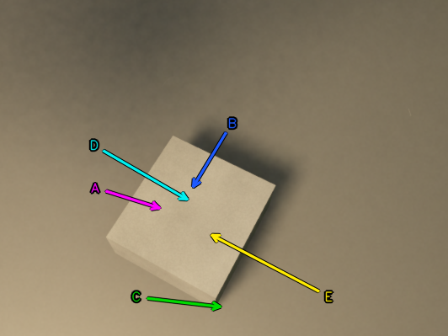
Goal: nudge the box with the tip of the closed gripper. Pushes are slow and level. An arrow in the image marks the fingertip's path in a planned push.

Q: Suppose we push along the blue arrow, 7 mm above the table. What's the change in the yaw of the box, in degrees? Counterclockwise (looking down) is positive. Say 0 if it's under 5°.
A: 23

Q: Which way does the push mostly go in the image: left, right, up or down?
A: down

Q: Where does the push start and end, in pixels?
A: From (225, 133) to (193, 186)
